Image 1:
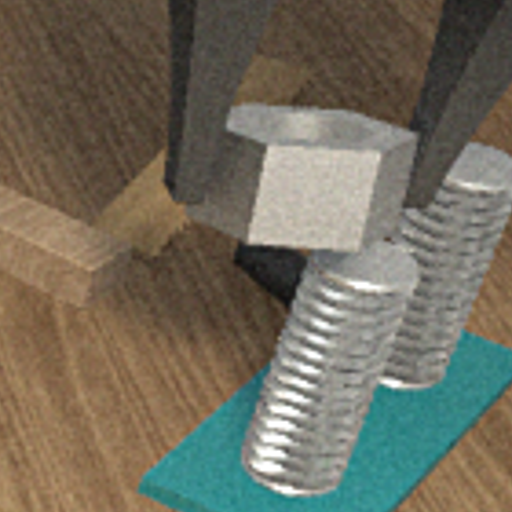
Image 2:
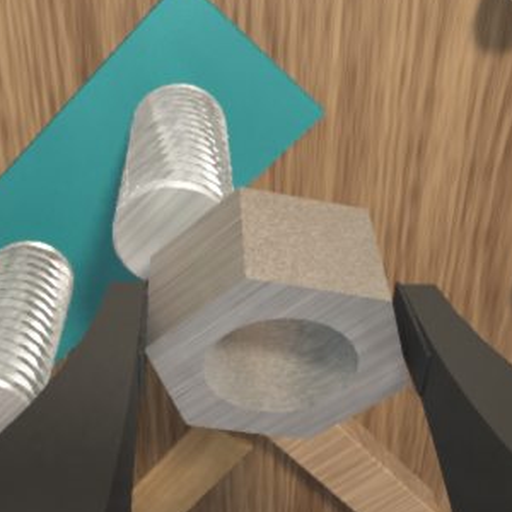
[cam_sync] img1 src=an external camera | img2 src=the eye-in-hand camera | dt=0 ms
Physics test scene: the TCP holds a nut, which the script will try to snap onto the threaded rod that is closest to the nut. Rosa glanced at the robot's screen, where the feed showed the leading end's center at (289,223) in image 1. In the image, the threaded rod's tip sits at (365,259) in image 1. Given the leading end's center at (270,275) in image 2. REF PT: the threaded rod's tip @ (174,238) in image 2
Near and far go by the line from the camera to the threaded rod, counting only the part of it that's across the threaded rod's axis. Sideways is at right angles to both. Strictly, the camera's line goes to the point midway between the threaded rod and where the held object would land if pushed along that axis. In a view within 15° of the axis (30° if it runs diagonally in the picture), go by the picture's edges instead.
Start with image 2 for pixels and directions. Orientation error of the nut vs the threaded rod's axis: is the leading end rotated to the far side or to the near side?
Near side
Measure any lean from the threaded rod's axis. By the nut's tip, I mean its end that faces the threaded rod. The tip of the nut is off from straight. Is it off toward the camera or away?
toward
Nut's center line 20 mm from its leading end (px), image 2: (280,366)
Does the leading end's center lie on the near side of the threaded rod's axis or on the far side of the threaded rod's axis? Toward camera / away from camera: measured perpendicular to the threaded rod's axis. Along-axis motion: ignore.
Far side
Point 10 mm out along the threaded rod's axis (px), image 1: (380,217)
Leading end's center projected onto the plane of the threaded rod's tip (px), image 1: (280,248)
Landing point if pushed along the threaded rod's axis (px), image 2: (268,257)
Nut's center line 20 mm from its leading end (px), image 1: (309,129)
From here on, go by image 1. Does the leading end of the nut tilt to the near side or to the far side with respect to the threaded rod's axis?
Near side
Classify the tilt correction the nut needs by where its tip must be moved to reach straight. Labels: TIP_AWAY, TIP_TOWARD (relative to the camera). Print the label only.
TIP_AWAY
